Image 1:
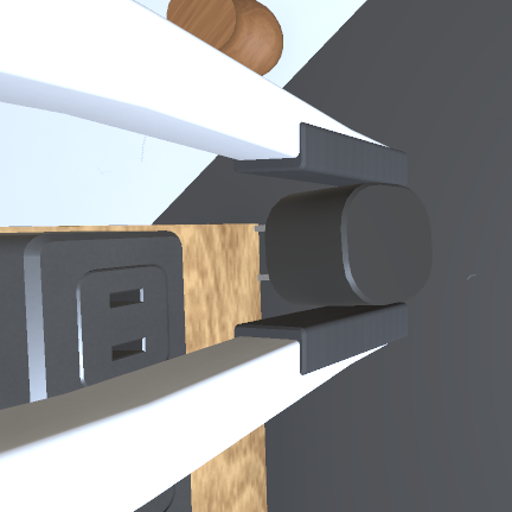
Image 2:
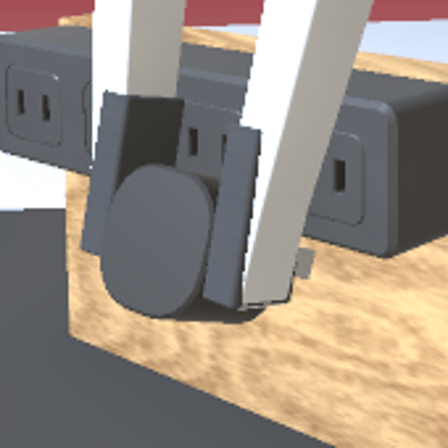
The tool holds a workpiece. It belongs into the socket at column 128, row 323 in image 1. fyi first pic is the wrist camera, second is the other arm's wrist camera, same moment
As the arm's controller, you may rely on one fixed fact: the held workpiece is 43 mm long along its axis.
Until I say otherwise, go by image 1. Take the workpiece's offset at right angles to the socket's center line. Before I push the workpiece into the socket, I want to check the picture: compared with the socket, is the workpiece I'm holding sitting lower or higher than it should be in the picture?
higher
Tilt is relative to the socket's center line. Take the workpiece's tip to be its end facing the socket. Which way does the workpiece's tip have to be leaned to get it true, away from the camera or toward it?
Toward
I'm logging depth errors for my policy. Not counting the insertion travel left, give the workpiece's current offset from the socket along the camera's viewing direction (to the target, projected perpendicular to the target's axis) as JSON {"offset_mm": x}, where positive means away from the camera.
{"offset_mm": 7}
